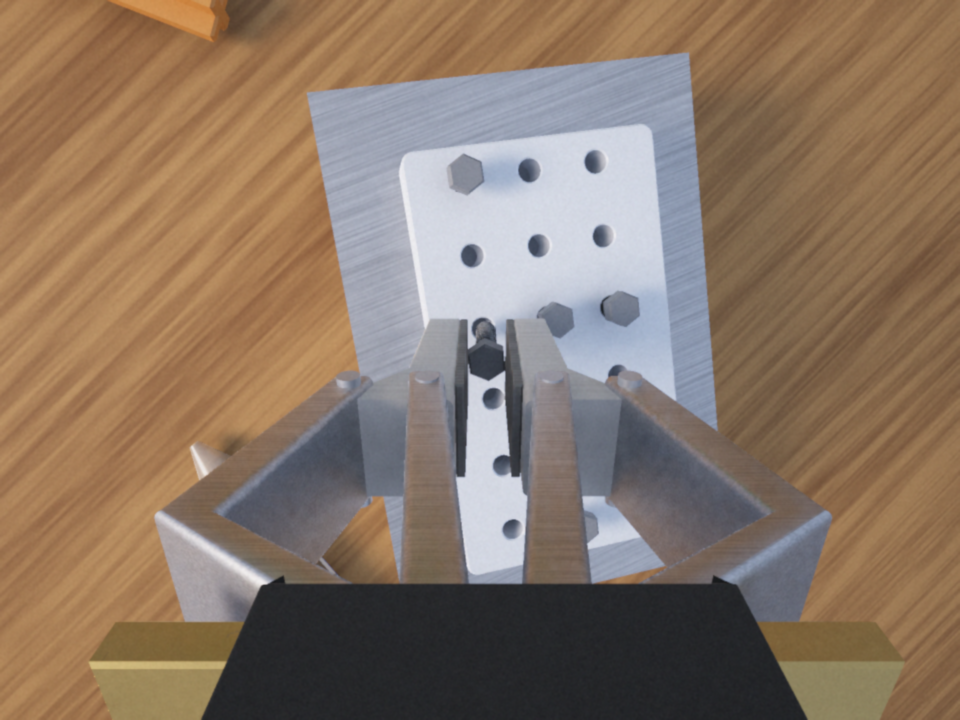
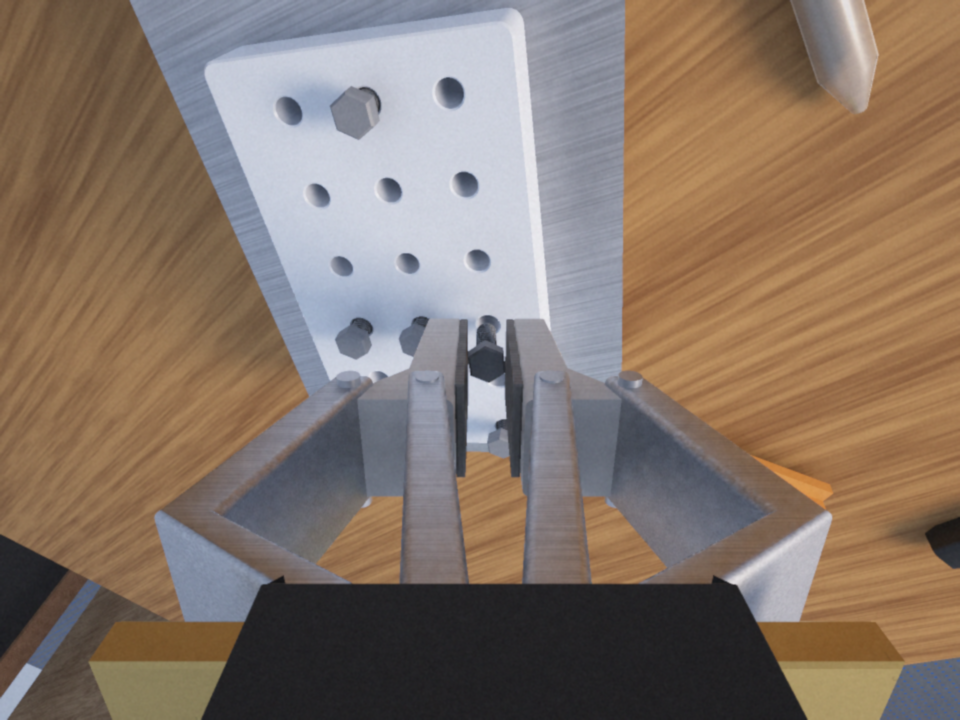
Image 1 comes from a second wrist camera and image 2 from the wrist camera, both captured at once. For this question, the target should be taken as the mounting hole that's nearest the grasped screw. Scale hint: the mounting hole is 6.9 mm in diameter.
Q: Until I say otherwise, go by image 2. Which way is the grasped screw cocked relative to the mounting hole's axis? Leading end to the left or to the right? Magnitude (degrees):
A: 6° left

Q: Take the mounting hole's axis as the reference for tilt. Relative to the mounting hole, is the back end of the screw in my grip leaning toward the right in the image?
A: Yes

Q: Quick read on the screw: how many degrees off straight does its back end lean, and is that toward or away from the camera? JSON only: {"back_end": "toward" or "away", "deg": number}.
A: {"back_end": "toward", "deg": 17}

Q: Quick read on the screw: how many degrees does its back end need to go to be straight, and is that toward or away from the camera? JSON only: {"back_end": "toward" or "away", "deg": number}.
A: {"back_end": "away", "deg": 17}
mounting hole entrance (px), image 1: (483, 328)
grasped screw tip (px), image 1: (485, 330)
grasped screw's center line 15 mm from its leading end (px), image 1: (486, 350)
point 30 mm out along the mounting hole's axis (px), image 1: (504, 340)
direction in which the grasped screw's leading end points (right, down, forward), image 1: [0.00, -0.42, 0.91]
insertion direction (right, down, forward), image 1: [-0.17, -0.15, 0.97]
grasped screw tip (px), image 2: (486, 331)
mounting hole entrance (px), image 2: (488, 325)
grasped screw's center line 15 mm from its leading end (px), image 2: (486, 352)
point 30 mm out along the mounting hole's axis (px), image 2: (470, 393)
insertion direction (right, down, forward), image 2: [0.17, -0.64, 0.75]
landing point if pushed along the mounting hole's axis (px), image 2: (487, 324)
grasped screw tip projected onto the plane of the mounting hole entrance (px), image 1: (483, 329)
